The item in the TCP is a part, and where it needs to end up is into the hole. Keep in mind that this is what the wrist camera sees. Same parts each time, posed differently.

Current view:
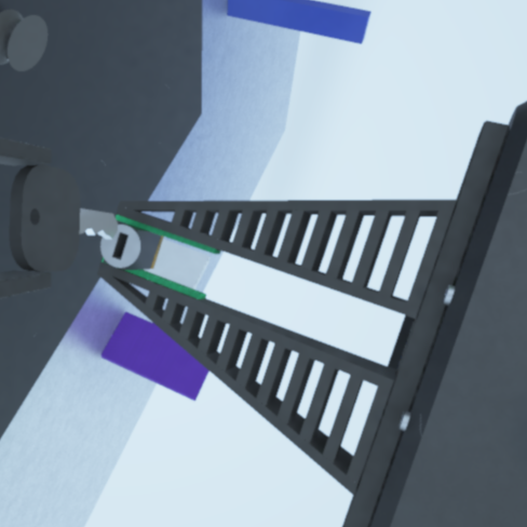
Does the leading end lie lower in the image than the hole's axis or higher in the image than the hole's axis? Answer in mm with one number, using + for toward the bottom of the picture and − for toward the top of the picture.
-6
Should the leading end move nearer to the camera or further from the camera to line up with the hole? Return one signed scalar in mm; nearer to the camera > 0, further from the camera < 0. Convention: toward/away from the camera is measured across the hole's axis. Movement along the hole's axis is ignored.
-1
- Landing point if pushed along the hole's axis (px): (125, 228)

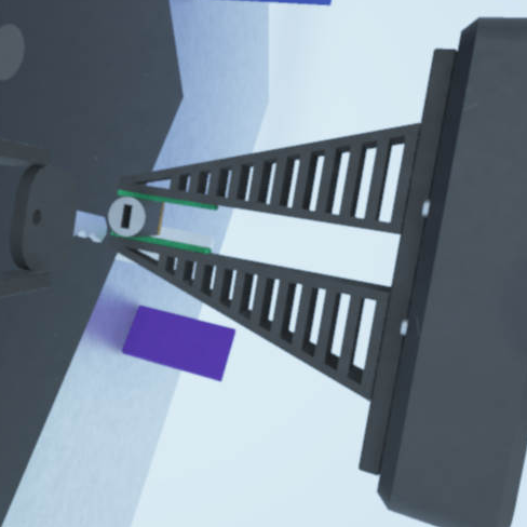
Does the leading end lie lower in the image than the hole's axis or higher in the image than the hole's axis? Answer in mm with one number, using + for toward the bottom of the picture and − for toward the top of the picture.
4
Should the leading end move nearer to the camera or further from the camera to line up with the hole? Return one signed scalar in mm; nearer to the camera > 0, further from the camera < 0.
-2
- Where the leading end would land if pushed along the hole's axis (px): (132, 228)

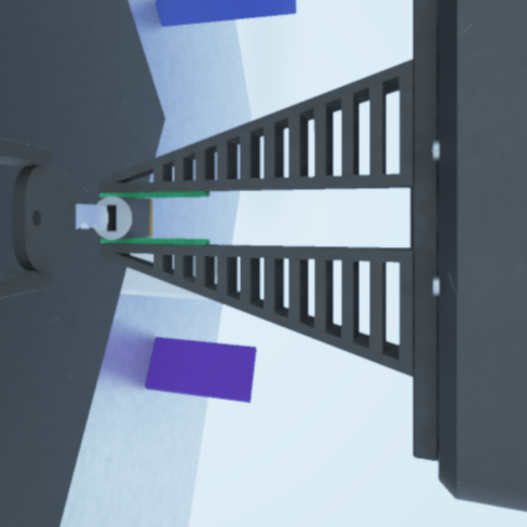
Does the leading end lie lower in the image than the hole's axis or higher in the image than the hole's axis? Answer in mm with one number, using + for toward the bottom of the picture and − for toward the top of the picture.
0
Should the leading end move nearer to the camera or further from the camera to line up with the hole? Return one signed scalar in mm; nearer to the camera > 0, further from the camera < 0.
0
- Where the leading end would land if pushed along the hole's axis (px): (112, 218)

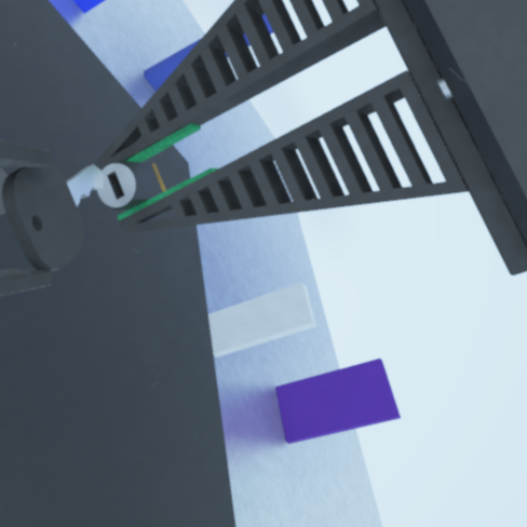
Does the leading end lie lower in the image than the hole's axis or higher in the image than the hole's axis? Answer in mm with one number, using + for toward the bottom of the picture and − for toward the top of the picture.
-3
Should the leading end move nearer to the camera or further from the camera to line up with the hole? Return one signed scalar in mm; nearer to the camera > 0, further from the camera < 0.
3
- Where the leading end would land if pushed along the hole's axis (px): (108, 175)

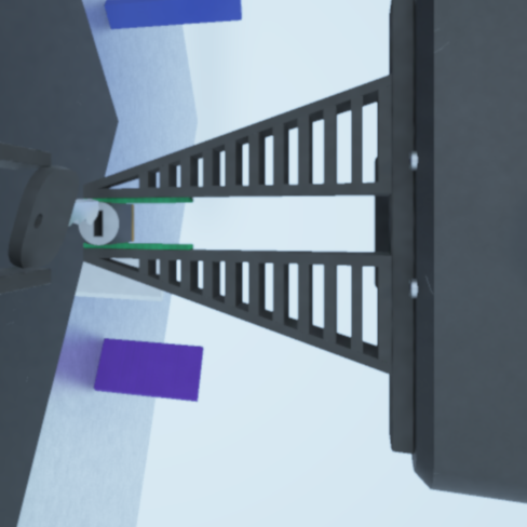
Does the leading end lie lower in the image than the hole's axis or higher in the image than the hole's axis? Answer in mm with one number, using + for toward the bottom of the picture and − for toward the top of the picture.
-4
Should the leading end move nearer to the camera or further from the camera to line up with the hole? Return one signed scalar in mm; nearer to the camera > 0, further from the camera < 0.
-1
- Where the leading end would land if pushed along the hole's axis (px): (101, 211)
